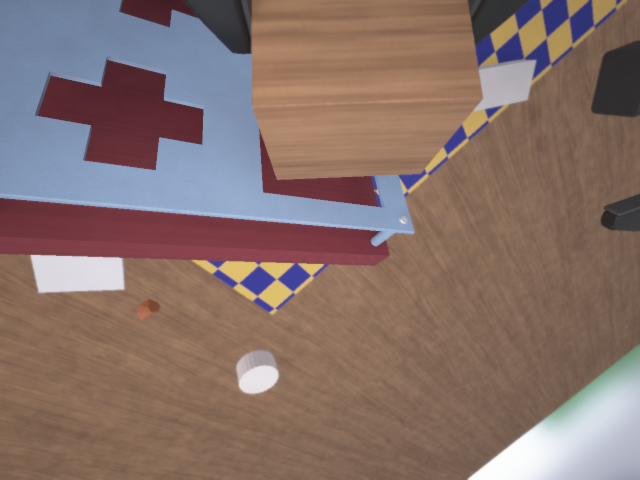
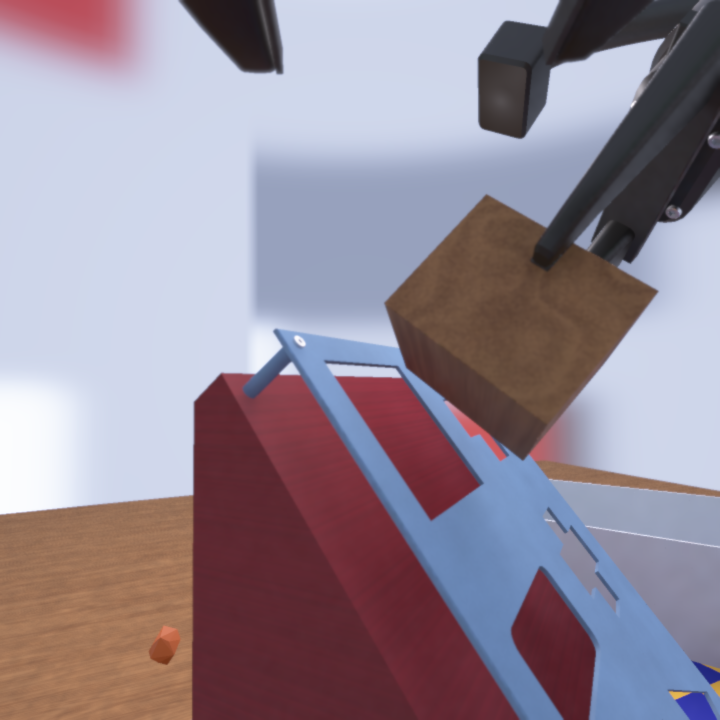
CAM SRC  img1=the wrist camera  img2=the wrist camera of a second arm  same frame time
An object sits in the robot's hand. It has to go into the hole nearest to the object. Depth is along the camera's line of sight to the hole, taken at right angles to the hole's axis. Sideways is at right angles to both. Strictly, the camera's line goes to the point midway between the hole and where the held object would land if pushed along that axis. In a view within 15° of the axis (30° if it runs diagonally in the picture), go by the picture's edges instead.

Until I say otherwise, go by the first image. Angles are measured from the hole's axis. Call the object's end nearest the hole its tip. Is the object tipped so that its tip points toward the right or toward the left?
Its tip points toward the right.

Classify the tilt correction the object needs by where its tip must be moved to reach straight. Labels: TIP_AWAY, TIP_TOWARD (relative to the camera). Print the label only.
TIP_TOWARD

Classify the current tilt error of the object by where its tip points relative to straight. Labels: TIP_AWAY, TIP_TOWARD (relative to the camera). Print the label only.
TIP_AWAY
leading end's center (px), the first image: (344, 111)
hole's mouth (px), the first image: (320, 148)
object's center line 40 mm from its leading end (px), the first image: (357, 23)
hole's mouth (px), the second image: (411, 427)
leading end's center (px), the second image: (459, 389)
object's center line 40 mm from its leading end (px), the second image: (539, 298)
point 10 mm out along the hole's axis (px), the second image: (433, 409)
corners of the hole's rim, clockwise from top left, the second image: (323, 359), (398, 365), (484, 483), (431, 521)
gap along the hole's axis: 21.1 mm
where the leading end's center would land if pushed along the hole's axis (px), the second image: (410, 429)
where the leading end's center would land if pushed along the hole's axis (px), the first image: (322, 147)
